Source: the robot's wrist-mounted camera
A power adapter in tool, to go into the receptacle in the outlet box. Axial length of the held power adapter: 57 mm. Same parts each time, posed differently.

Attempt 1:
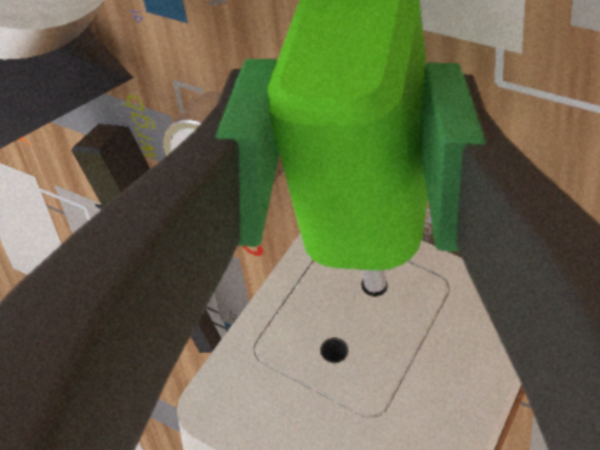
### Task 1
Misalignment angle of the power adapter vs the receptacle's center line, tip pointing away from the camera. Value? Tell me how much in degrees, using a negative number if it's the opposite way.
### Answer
0
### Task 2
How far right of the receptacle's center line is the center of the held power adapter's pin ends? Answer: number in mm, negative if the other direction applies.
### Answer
5
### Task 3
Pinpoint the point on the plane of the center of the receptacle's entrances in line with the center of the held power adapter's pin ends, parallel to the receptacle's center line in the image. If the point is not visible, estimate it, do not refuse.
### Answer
(376, 307)

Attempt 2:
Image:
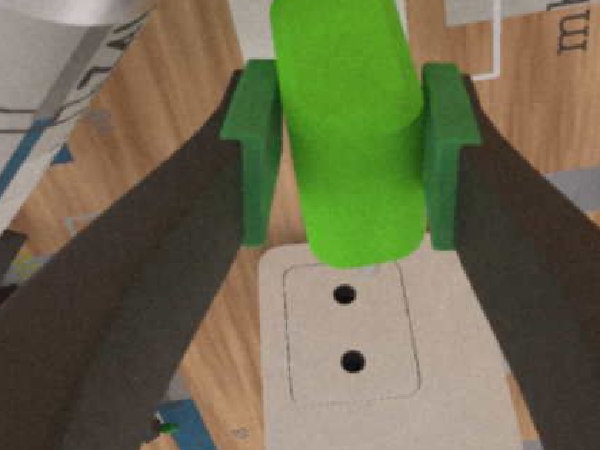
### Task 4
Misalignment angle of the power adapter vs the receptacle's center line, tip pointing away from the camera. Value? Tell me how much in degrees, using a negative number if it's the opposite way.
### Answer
3
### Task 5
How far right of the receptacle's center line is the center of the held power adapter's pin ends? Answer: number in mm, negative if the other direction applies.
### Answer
2
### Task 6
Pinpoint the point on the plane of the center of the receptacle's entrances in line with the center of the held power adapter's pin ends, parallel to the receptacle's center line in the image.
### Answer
(357, 349)

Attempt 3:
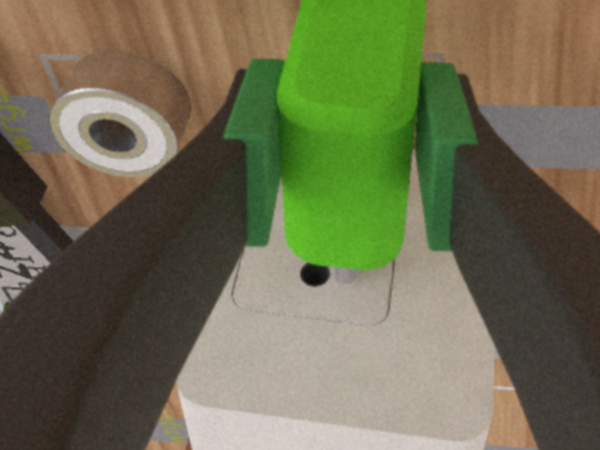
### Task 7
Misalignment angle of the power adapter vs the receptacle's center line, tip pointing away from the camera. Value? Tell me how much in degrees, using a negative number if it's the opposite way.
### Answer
0
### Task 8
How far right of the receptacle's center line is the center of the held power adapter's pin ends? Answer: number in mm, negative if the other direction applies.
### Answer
6
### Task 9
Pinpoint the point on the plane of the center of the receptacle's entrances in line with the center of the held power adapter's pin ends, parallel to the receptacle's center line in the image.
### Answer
(350, 238)

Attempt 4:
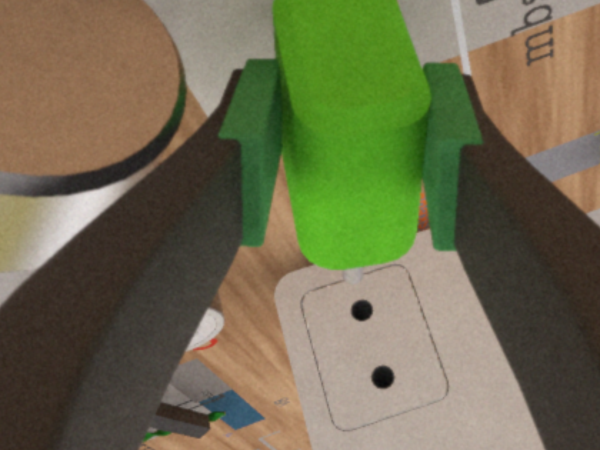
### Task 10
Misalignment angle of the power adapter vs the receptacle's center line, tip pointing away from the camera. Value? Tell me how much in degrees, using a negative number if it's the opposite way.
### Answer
-9
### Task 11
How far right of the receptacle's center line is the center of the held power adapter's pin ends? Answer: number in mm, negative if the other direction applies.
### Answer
-2
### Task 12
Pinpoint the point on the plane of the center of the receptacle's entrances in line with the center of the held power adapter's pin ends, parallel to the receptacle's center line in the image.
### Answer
(365, 344)

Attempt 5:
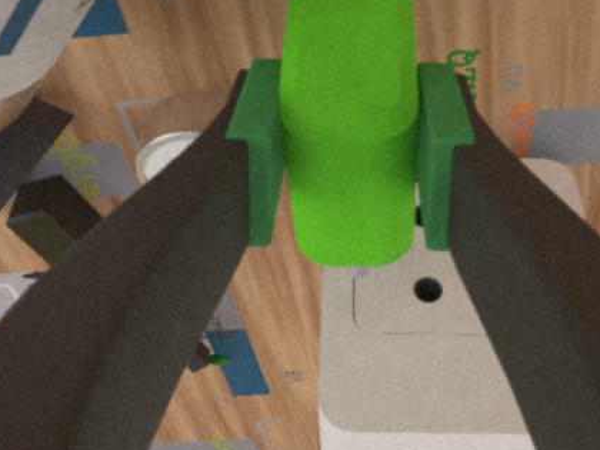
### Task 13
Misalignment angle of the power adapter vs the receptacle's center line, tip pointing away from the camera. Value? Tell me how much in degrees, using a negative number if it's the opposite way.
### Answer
2
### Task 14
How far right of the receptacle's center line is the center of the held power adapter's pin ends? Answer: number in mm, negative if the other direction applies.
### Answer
-15
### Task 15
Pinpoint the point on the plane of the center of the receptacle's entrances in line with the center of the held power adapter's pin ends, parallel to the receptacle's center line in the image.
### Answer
(357, 252)

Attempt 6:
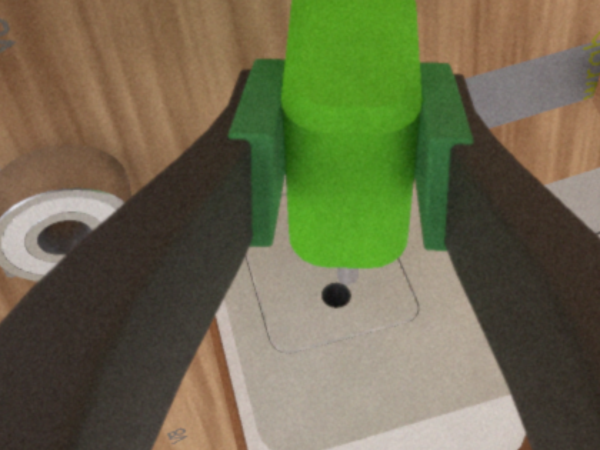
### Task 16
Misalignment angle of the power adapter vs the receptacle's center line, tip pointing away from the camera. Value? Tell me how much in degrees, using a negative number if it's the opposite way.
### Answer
2
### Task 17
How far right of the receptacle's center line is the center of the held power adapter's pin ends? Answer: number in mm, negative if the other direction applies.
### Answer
5
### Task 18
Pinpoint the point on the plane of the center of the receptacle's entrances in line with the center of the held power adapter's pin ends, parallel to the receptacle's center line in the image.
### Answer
(347, 256)

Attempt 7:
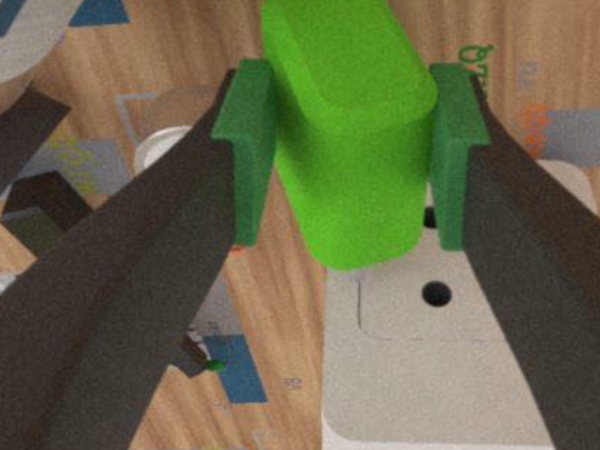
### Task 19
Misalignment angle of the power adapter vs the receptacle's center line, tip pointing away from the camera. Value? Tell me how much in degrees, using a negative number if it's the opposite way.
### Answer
0
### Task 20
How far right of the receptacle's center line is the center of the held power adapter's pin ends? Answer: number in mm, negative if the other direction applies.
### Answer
-20
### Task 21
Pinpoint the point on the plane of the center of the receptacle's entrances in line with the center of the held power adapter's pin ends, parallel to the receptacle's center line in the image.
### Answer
(342, 243)

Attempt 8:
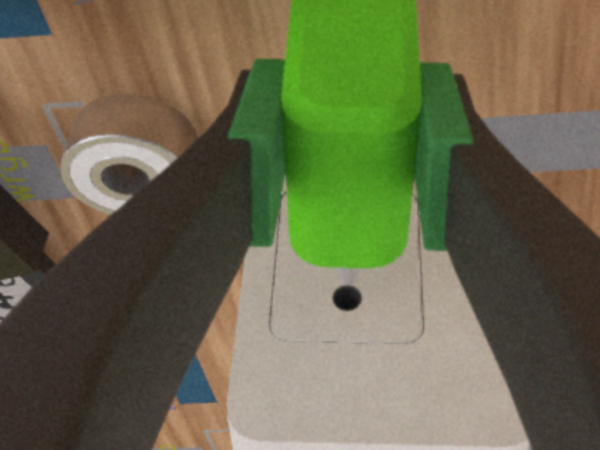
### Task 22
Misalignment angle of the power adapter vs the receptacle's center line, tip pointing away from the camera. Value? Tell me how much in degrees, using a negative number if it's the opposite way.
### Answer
0
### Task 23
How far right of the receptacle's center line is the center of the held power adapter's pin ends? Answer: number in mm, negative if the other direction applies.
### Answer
0
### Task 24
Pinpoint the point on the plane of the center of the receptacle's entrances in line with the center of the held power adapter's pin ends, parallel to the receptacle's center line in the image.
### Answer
(348, 259)
